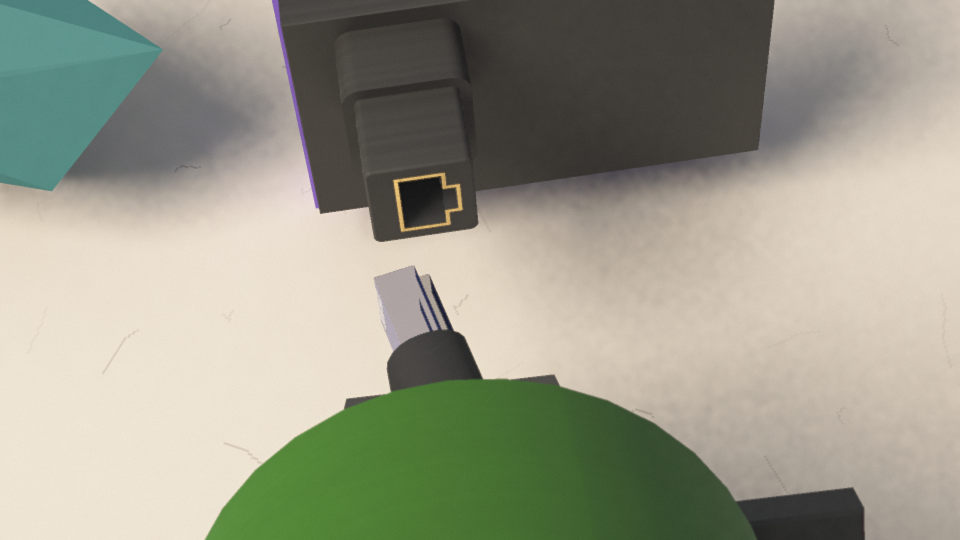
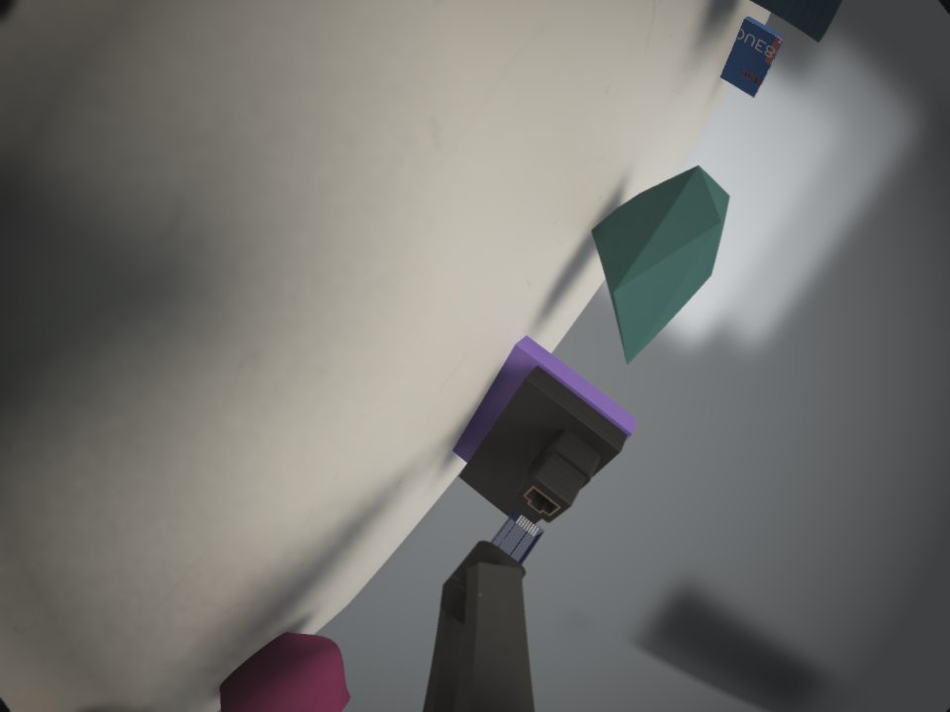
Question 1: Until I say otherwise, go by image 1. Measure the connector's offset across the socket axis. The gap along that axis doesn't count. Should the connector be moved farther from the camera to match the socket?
No

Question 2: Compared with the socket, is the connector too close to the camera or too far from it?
Too far

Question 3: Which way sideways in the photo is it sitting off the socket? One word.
left

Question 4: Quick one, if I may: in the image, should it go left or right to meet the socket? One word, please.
right

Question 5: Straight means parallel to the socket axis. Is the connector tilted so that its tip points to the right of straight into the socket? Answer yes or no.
no

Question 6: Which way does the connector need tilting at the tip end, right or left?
Right
